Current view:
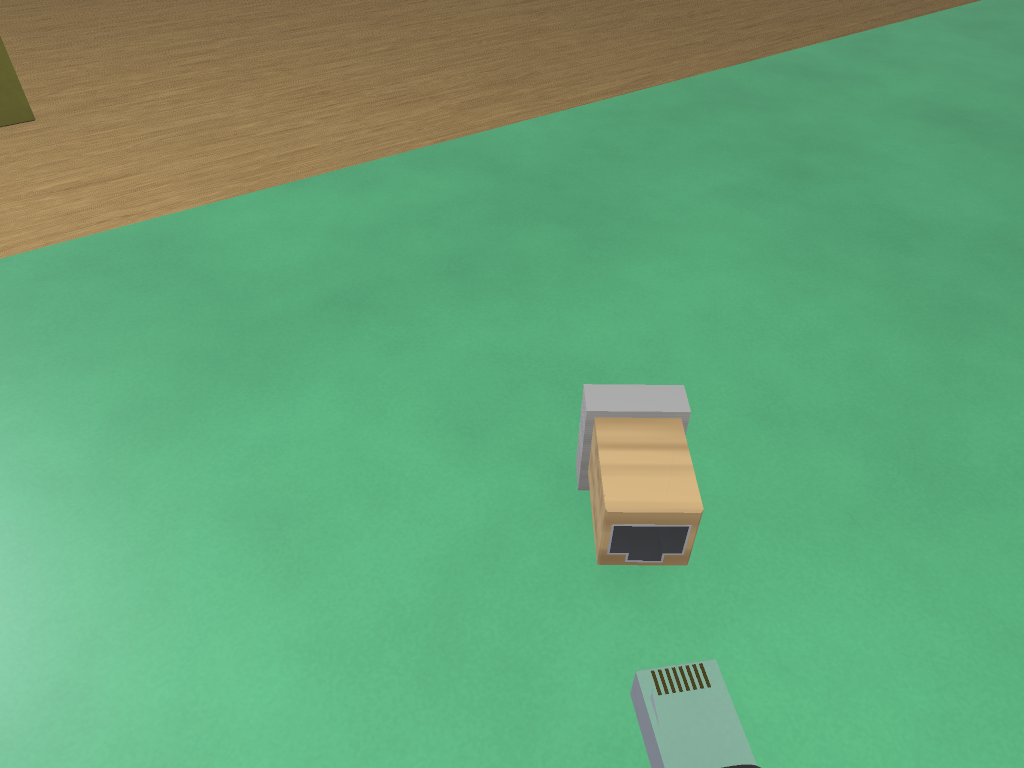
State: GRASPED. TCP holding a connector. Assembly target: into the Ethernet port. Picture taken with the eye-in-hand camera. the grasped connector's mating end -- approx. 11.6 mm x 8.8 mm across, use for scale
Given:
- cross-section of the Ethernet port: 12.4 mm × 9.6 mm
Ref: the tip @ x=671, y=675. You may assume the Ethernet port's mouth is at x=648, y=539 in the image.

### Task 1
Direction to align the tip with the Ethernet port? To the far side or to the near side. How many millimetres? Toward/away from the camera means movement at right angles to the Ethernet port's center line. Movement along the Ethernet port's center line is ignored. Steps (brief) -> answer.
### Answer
Tip at x=671, y=675, Ethernet port at x=648, y=539
Gap along the axis ≈ 24.1 mm
Pushed straight in, it lands at x=648, y=536
Its miss has a component of 3.0 px to the near side
Scale that way ≈ 3.62 px/mm
Offset = 3.0 / 3.62 = 0.8 mm
Answer: 0.8 mm to the far side

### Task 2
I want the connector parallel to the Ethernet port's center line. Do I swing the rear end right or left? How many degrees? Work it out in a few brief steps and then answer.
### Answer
Tip at x=671, y=675
10 mm back along its center line: x=695, y=746
If it were straight, that would be at x=684, y=747
The difference has a component of 12.0 px right
At about 7.68 px/mm, that's 12.0 / 7.68 = 1.6 mm
Its rear end leans asin(1.6 / 10) = 9° that way, so its tip points left
Answer: 9 degrees left
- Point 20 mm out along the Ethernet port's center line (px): x=667, y=651
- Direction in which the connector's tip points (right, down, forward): [-0.16, -0.65, 0.74]
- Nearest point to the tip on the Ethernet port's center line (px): x=671, y=678
